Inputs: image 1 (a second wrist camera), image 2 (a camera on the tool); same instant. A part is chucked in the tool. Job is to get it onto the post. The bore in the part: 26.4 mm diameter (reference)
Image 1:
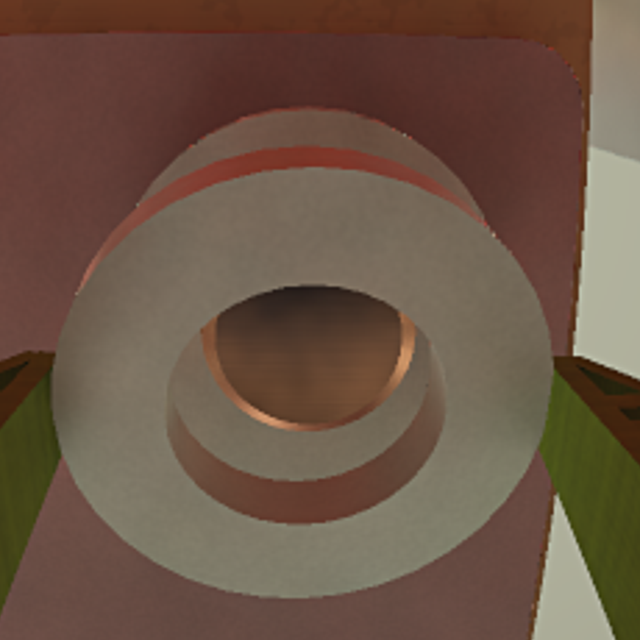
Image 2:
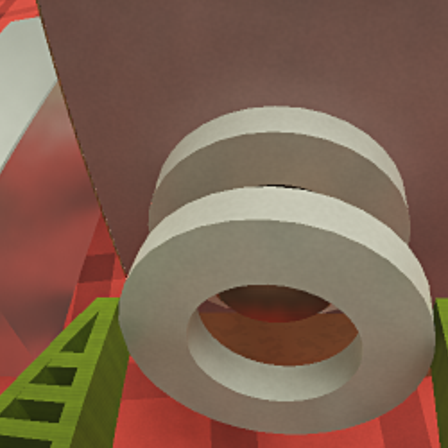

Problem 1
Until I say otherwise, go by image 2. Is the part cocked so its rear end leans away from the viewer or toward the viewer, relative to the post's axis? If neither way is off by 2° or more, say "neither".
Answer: toward

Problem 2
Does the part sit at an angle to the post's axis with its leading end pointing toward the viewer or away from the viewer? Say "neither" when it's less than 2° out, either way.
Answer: away

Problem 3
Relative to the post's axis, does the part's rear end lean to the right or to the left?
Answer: left

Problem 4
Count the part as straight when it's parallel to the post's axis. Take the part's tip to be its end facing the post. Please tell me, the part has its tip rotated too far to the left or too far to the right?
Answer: Too far to the right.

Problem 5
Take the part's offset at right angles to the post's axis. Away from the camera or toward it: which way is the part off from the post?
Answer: toward

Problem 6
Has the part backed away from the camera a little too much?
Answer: No
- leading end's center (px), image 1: (301, 375)
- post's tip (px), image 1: (308, 339)
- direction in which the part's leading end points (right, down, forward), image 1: [-0.06, -0.27, 0.96]
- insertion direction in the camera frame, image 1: [0.00, -0.13, 0.99]
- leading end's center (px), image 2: (278, 313)
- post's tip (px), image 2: (275, 288)
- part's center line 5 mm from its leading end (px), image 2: (275, 337)
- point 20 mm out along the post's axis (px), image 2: (270, 395)
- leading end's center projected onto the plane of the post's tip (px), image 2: (280, 281)
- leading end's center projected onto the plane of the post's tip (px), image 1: (300, 354)
